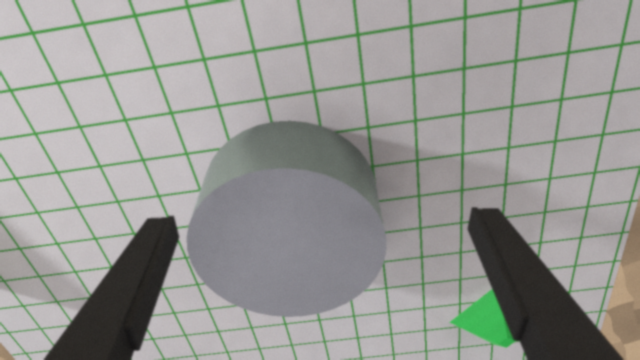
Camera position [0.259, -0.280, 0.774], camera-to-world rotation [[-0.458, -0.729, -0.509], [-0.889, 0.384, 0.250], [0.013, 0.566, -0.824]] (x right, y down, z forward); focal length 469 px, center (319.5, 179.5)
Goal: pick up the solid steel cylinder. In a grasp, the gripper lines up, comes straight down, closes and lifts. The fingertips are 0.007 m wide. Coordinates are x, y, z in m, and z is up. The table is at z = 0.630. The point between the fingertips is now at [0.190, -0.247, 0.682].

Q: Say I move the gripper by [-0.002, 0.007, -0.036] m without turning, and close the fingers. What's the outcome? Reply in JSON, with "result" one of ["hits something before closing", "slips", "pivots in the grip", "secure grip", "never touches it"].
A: {"result": "slips"}

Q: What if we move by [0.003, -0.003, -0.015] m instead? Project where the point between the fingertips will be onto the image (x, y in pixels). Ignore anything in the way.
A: [325, 177]

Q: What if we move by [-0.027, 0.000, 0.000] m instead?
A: [366, 286]

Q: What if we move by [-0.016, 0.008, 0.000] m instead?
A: [322, 272]

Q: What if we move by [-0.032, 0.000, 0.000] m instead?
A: [372, 297]

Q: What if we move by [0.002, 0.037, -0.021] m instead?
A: [212, 215]

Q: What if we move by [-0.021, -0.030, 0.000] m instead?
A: [462, 234]
